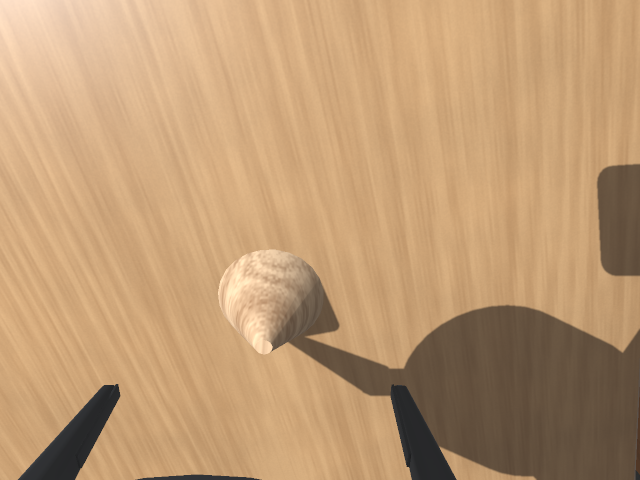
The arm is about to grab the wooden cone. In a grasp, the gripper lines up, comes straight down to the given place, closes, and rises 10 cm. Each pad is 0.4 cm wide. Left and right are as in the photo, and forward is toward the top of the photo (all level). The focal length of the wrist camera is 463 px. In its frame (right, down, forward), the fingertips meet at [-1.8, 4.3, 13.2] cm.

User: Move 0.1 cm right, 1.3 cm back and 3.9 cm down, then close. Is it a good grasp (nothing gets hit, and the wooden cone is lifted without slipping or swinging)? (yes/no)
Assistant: no
